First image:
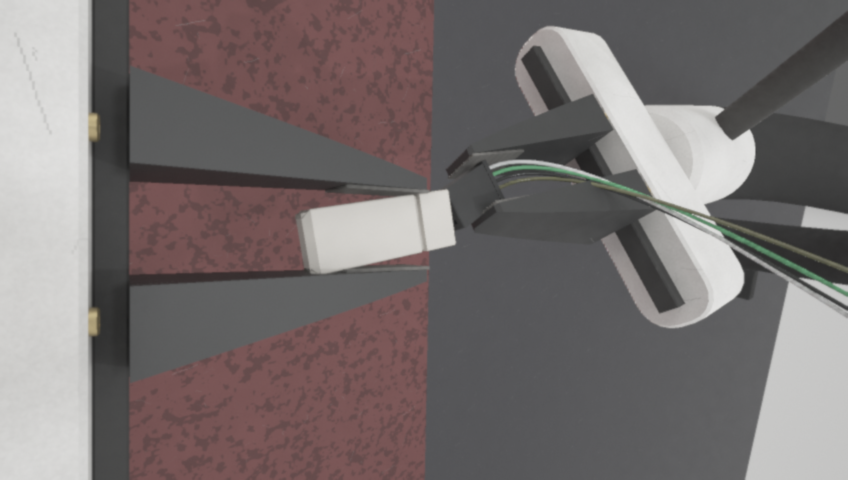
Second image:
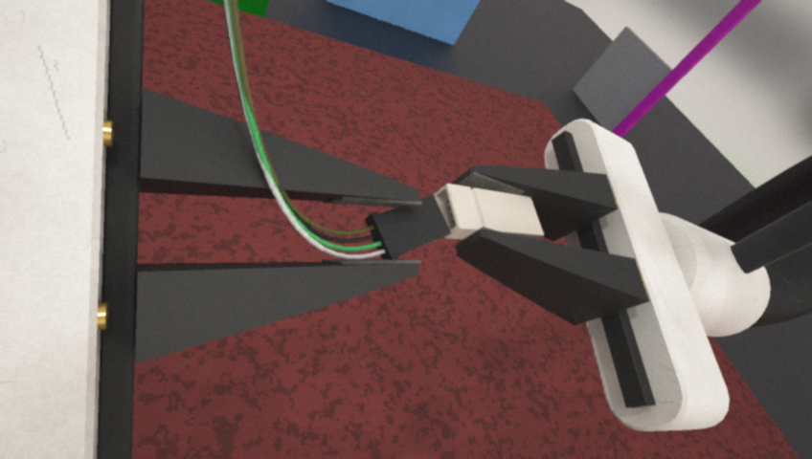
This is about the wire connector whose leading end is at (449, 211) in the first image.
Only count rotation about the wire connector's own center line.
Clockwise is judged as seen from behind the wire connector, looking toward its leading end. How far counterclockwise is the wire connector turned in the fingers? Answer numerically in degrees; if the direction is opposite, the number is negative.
+16.2
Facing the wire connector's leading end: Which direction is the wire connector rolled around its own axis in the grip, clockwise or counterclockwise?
clockwise
